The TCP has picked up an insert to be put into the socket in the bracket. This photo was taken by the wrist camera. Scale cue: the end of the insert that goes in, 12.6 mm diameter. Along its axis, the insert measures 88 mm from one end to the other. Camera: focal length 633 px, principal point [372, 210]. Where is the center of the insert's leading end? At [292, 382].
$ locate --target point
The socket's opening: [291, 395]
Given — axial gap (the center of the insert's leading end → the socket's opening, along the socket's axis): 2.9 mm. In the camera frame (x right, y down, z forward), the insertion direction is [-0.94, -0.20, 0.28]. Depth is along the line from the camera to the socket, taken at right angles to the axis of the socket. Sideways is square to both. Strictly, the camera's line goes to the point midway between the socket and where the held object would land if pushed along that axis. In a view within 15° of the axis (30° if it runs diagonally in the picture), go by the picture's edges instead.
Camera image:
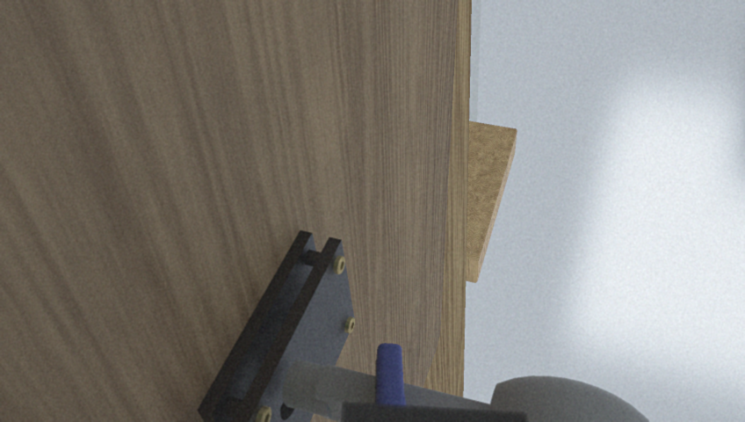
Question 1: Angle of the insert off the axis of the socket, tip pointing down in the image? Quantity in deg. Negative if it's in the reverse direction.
2
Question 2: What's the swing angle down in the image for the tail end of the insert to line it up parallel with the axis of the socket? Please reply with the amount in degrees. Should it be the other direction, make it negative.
2
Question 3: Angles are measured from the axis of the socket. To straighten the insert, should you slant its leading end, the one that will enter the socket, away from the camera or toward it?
toward
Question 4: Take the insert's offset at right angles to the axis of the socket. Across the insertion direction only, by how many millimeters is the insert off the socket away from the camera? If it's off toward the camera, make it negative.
-10.8 mm
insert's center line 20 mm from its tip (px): [361, 400]
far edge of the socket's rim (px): [299, 397]
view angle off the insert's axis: 68°
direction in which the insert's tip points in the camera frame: [-0.94, -0.15, 0.32]
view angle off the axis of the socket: 71°
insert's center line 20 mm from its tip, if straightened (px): [361, 404]
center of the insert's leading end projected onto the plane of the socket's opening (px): [283, 379]
